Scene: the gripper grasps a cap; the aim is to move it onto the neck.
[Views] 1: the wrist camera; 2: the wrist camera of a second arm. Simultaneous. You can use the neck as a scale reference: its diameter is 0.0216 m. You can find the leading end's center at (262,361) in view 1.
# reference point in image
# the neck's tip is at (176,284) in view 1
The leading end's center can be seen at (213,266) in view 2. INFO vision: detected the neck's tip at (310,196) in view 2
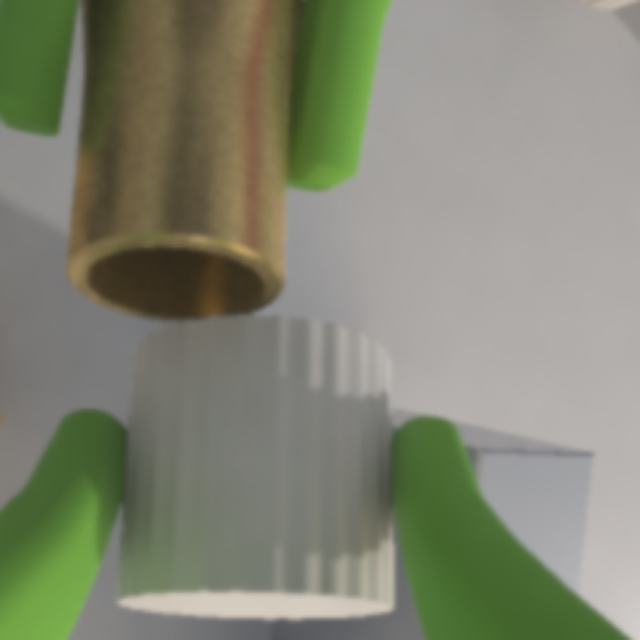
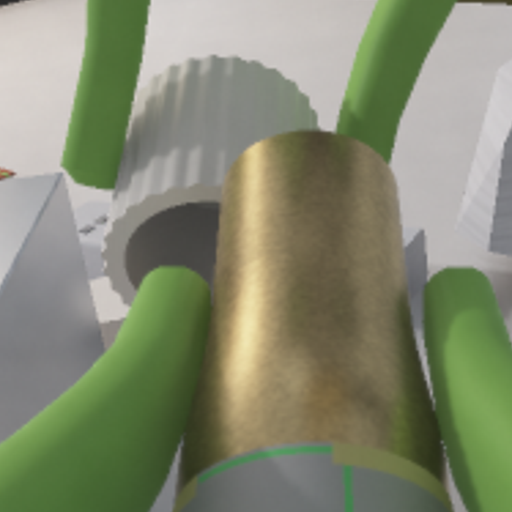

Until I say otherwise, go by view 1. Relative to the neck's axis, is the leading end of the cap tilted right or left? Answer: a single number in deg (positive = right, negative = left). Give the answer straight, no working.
0
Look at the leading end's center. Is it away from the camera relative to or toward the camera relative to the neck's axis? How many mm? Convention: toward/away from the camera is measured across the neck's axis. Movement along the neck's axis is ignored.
Away, 16.6 mm
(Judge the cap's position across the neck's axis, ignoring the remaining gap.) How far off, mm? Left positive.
-9.5 mm
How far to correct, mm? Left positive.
9.5 mm
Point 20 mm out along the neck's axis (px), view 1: (164,483)
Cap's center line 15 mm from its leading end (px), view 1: (258,490)
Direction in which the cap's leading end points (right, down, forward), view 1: [0.02, -0.95, 0.30]
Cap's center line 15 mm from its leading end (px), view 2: (220,191)
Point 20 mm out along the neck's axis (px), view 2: (309,98)
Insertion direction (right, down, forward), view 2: [0.03, 0.70, -0.72]
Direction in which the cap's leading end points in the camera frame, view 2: [0.03, 0.70, -0.72]
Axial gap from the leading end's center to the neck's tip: 1.9 mm
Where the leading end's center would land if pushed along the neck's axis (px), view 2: (212,276)
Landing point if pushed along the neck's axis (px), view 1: (262,345)
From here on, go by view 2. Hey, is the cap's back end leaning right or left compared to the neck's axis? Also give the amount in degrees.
0°
